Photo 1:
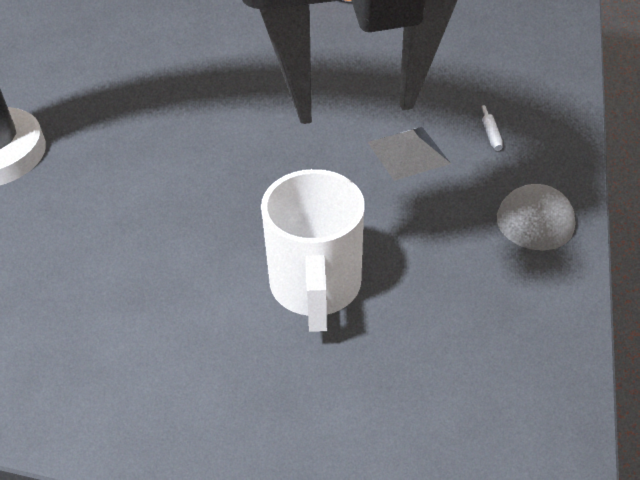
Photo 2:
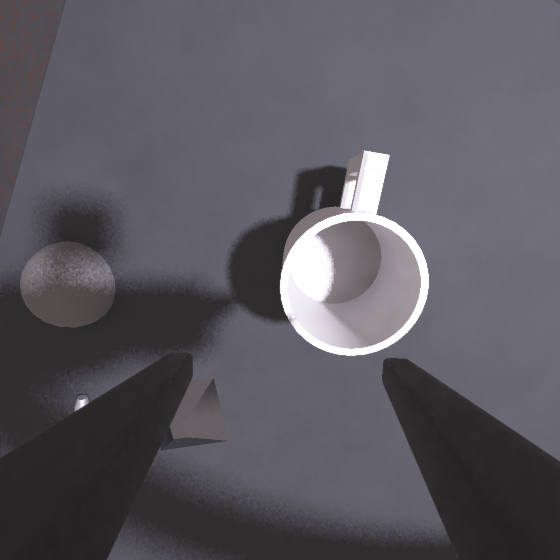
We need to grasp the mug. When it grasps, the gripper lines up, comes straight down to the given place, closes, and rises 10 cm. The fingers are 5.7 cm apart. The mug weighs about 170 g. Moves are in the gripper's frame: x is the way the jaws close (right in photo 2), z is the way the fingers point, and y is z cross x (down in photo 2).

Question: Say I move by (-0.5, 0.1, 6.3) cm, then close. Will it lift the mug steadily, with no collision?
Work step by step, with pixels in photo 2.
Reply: Open fingertips: (216, 305) and (337, 307)
Their height above the table: 8.1 cm
Way in: clear.
Between the pads: nothing. They close 0.2 cm short of it.
Answer: No.
